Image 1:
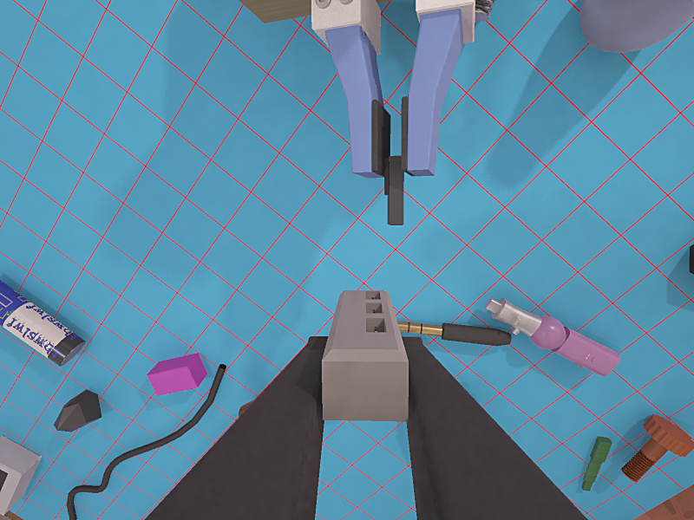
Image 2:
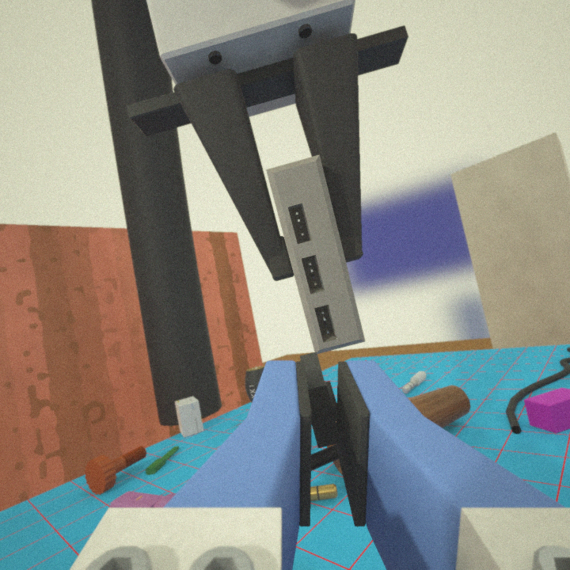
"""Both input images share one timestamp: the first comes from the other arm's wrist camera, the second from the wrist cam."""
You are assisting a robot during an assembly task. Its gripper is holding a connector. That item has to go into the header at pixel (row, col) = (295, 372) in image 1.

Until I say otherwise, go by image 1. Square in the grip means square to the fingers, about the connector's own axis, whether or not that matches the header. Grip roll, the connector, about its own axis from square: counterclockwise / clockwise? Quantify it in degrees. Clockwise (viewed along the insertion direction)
15° counterclockwise
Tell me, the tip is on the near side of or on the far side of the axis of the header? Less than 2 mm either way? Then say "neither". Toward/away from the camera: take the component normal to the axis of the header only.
Far side
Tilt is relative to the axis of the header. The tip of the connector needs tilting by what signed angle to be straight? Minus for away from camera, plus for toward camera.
-2°
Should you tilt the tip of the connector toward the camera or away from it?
away
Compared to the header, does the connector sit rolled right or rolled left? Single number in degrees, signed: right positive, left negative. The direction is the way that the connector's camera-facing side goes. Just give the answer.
0
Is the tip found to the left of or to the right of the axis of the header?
Right
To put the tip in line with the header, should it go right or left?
Left
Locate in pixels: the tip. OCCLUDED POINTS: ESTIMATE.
x=395, y=224
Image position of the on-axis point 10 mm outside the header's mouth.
x=372, y=267
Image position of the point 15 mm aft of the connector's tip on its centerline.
x=395, y=183
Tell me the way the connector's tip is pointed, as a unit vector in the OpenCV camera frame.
[0.01, 0.99, 0.11]
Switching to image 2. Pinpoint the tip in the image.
x=313, y=373
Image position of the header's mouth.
x=325, y=323
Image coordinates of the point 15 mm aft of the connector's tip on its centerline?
x=318, y=398
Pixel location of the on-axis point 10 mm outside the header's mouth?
x=329, y=331
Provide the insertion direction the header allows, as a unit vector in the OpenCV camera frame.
[0.00, -0.13, 0.99]
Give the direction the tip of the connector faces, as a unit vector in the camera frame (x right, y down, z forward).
[0.00, -0.16, 0.99]
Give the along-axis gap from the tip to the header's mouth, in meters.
0.0249
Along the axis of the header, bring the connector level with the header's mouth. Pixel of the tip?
x=308, y=347
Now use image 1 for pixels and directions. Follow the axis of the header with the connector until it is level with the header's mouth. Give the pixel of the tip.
x=394, y=291
